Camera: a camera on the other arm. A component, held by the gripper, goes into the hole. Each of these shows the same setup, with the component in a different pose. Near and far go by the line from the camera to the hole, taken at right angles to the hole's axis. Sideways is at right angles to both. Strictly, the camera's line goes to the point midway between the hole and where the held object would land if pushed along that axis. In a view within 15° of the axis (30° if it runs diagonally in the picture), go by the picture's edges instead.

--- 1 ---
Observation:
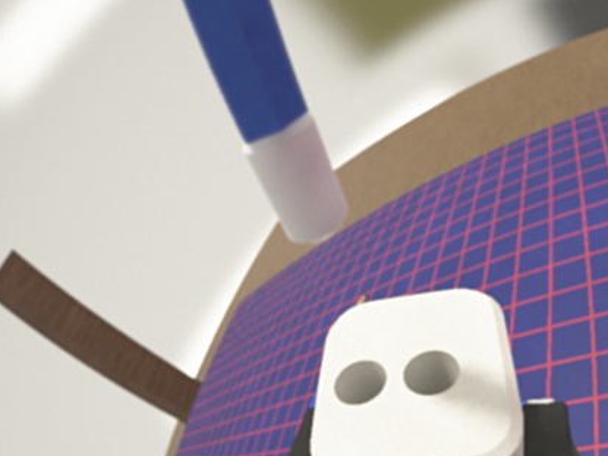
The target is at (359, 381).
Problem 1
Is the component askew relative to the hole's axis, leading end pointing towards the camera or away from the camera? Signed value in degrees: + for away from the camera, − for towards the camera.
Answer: 5

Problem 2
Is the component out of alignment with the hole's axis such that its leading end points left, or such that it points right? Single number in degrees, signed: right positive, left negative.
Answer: 6
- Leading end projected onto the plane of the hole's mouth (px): (380, 380)

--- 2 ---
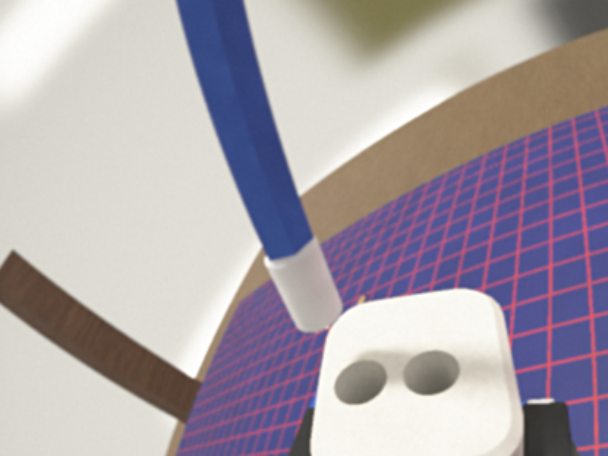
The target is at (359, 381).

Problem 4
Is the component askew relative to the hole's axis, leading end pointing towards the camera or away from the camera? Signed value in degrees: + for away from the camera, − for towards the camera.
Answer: 0

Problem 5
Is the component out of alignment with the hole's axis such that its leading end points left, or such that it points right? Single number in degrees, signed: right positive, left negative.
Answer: 0

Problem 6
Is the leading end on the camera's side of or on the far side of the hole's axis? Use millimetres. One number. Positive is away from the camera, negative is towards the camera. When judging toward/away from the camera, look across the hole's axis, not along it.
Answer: 5
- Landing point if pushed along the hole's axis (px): (343, 365)

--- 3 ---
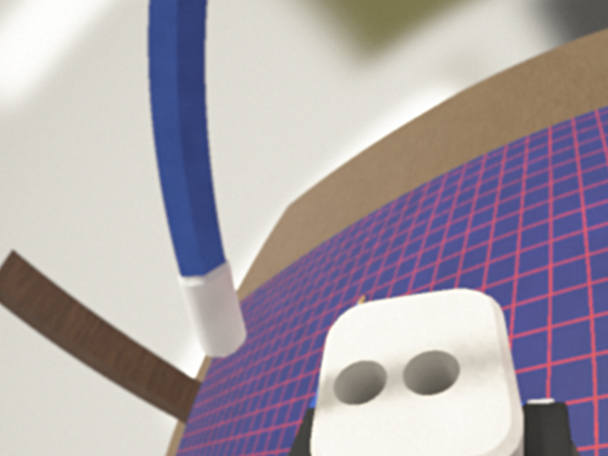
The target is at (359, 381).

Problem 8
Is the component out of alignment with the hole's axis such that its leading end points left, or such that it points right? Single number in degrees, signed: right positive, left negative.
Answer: -15
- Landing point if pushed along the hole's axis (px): (264, 398)

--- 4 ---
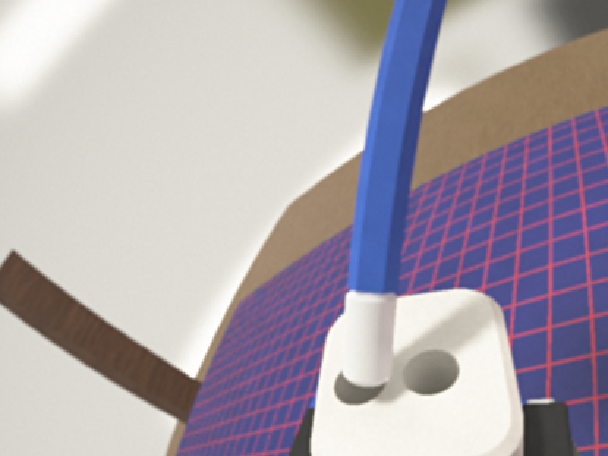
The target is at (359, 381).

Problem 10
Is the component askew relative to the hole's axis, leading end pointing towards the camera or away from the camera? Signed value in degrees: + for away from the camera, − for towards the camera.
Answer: -24

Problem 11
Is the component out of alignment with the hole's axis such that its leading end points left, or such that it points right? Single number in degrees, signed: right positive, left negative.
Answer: -26

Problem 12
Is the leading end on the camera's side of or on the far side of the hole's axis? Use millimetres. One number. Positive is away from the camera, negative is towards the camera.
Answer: -3
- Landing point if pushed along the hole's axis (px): (371, 389)

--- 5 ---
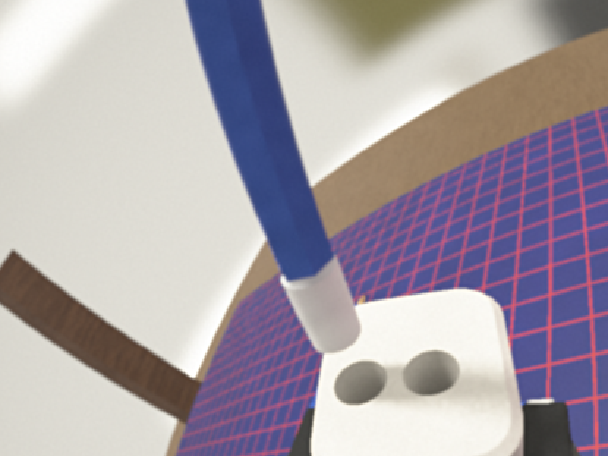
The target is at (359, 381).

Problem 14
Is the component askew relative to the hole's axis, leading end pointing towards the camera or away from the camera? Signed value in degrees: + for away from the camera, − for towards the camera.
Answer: 0

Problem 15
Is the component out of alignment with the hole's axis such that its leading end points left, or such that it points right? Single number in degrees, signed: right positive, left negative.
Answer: 0

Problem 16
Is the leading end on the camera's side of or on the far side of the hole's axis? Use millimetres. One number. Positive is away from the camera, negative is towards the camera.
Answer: 0
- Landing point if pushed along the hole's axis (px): (359, 381)

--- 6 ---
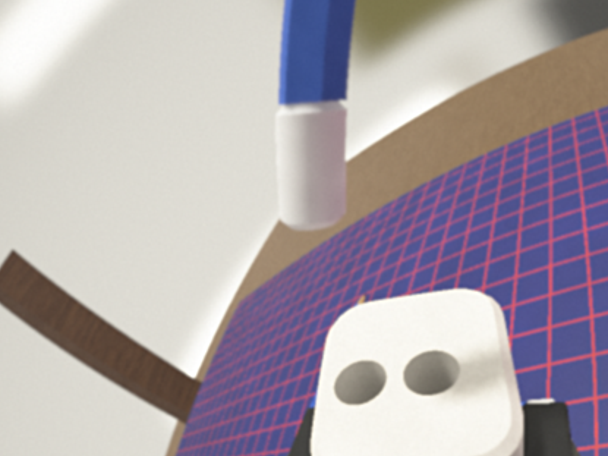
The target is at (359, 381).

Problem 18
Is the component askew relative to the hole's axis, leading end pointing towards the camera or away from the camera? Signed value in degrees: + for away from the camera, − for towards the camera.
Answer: -8

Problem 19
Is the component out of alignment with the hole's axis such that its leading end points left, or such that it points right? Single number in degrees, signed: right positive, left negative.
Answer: -16
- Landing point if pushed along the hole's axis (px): (375, 378)

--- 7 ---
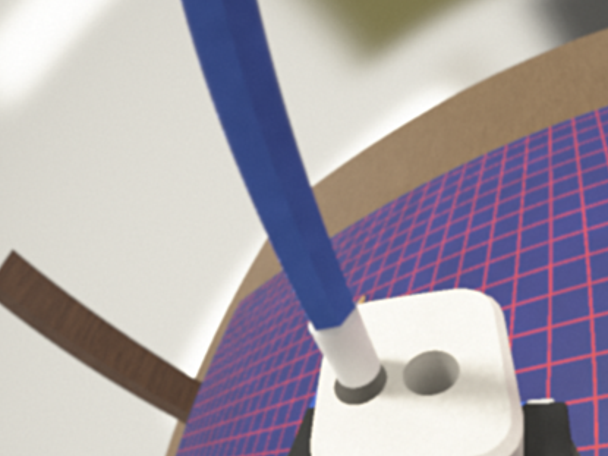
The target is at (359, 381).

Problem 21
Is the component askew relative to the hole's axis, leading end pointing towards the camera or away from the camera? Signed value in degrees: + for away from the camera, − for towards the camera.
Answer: 1

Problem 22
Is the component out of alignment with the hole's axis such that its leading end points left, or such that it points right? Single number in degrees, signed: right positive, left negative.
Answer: 1

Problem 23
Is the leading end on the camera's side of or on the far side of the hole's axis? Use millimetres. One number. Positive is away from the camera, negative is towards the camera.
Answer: 1
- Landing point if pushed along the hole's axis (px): (361, 375)

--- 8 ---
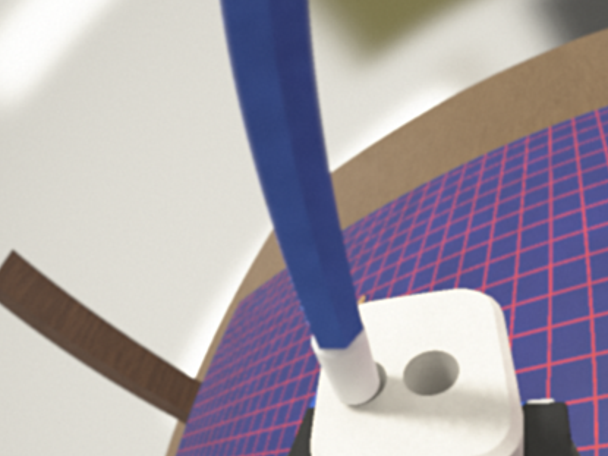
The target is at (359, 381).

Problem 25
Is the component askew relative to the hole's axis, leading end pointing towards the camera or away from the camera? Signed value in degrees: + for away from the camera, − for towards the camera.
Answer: 7

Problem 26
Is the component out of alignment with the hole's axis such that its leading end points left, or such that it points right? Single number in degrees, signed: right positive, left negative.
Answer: -4

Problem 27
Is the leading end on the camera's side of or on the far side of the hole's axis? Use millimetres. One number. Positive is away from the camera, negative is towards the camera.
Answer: -2
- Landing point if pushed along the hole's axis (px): (359, 391)
